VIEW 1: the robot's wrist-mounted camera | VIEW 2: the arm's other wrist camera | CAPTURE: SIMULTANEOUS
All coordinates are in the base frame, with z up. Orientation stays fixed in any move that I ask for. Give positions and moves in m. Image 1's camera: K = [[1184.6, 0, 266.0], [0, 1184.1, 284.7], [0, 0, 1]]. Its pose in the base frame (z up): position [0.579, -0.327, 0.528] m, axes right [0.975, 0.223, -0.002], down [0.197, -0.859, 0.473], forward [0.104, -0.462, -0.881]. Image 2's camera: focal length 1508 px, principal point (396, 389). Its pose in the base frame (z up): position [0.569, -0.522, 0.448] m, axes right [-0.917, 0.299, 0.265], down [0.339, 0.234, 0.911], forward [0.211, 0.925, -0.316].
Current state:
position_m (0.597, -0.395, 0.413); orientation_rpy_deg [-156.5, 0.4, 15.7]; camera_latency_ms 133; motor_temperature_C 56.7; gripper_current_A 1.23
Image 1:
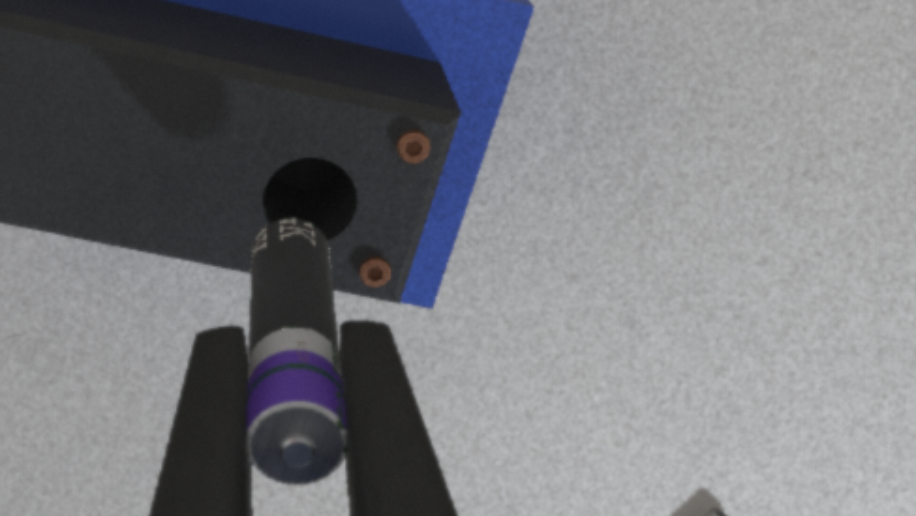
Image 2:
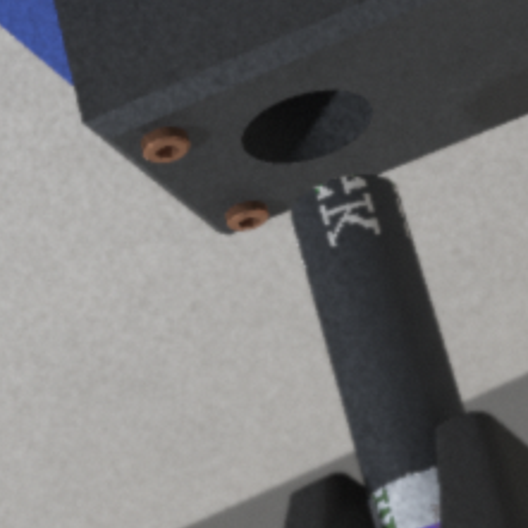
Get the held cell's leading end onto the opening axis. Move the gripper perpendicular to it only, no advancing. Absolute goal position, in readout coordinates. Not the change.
(0.599, -0.392, 0.413)

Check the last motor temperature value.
56.7 C
